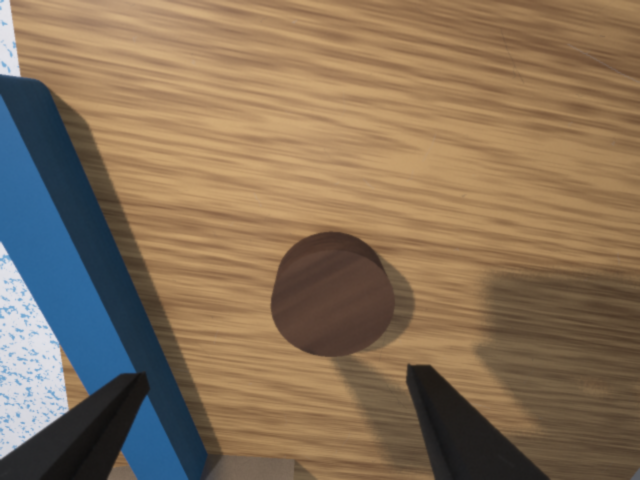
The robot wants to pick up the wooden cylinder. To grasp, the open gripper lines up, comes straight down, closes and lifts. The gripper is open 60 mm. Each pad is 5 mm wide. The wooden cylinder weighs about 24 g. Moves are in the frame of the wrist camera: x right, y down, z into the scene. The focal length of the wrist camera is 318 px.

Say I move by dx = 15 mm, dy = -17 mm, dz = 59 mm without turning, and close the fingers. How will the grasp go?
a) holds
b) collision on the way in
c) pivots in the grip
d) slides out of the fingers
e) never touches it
a
